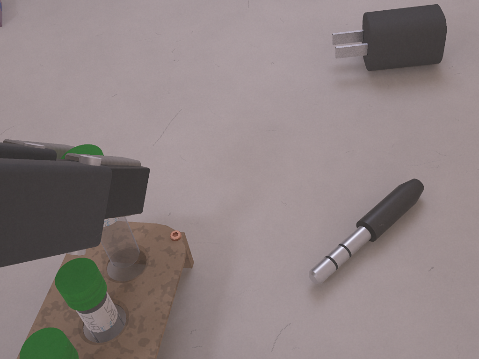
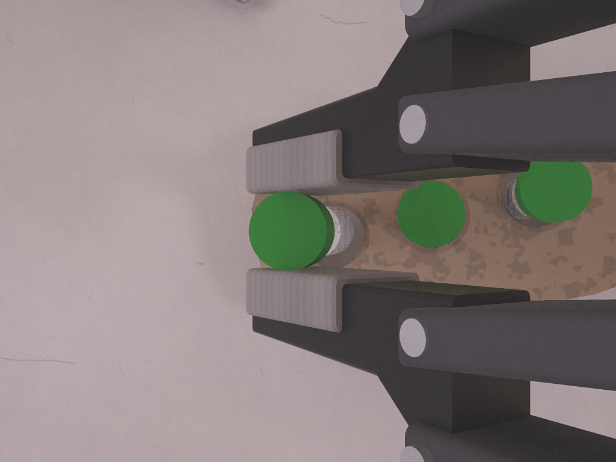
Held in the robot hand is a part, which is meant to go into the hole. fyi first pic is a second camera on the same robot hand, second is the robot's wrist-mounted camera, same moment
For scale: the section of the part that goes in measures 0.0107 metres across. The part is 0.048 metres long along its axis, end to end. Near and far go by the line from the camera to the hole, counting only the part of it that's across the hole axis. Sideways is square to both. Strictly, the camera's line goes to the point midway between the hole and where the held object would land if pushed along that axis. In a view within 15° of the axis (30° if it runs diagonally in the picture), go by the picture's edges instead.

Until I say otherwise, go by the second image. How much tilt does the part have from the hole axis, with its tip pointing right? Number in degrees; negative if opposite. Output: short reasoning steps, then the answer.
Tip at [330, 231]
30 mm back along its center line: [307, 231]
If it were straight, that would be at [307, 232]
The difference has a component of 0.0 px right
At about 5.3 px/mm, that's 0.0 / 5.3 = 0.0 mm
Its tail end leans asin(0.0 / 30) = 0° that way
=> 0
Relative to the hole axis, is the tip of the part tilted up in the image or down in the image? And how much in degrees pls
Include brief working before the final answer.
Tip at [330, 231]
30 mm back along its center line: [307, 231]
If it were straight, that would be at [307, 232]
The difference has a component of 1.0 px up in the image
At about 5.38 px/mm, that's 1.0 / 5.38 = 0.2 mm
Its tail end leans asin(0.2 / 30) = 0° that way
=> 0°
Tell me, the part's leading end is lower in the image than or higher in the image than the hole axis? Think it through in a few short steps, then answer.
Tip at [330, 231], hole at [332, 237]
Gap along the axis ≈ 4.7 mm
Pushed straight in, it lands at [333, 230]
Its miss has a component of 6.2 px up in the image
Scale that way ≈ 4.27 px/mm
Offset = 6.2 / 4.27 = 1.5 mm
=> higher
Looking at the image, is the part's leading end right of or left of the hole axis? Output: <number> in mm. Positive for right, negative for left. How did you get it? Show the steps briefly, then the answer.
Tip at [330, 231], hole at [332, 237]
Gap along the axis ≈ 4.7 mm
Pushed straight in, it lands at [333, 230]
Its miss has a component of 0.7 px right
Scale that way ≈ 4.23 px/mm
Offset = 0.7 / 4.23 = 0.2 mm
=> 0.2
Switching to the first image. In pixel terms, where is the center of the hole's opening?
[125, 262]
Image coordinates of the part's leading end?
[125, 256]
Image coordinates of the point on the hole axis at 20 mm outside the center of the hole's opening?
[109, 227]
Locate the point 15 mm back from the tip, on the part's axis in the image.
[113, 229]
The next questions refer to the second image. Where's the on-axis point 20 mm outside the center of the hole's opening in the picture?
[319, 238]
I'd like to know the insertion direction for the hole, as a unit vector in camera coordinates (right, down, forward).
[0.18, -0.01, 0.98]
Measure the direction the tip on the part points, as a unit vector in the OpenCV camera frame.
[0.18, 0.00, 0.98]
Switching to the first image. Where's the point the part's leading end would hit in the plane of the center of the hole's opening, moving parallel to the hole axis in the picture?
[129, 264]
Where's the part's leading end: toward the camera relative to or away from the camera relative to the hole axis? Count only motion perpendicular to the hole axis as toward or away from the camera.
toward
